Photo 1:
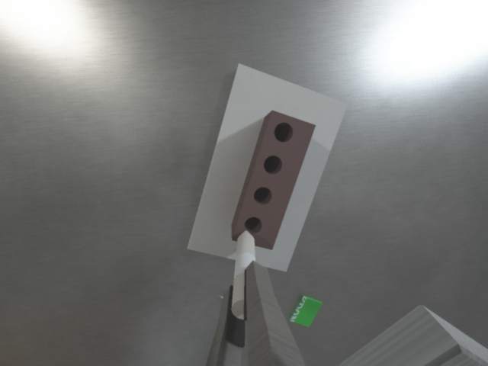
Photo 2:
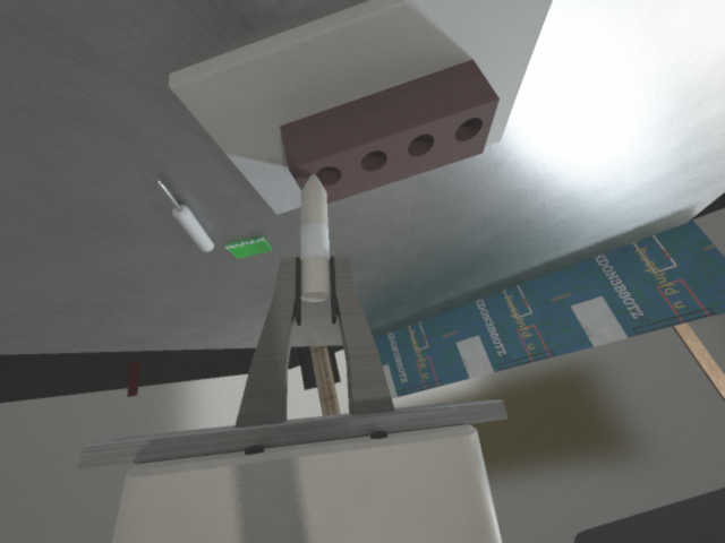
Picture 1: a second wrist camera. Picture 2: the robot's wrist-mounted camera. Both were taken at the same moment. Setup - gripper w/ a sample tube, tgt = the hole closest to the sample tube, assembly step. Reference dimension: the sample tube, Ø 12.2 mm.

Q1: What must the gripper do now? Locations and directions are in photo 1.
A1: Swing the sample tube's tail end 7.3° to the right and 6.5° nearer to the camera, pivoting on its tip. Shift the sample tube 6.7 mm to the right and 3.6 mm nearer to the camera. Then push it straight in.
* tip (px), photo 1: (245, 232)
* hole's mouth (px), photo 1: (253, 225)
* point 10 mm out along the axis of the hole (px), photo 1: (255, 231)
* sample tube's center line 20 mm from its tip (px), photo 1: (245, 249)
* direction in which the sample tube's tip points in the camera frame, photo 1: [0.02, -0.31, 0.95]
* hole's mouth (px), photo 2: (328, 176)
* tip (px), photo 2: (313, 176)
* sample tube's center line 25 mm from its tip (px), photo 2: (314, 218)
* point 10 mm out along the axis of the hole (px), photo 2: (332, 192)
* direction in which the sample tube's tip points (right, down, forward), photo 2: [-0.09, -0.91, 0.42]
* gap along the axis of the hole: 0.4 mm
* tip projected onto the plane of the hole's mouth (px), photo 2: (313, 175)
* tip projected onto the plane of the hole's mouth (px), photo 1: (245, 232)
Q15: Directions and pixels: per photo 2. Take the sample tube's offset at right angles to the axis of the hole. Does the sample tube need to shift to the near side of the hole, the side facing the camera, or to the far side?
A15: far
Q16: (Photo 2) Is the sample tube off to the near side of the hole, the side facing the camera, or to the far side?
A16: near
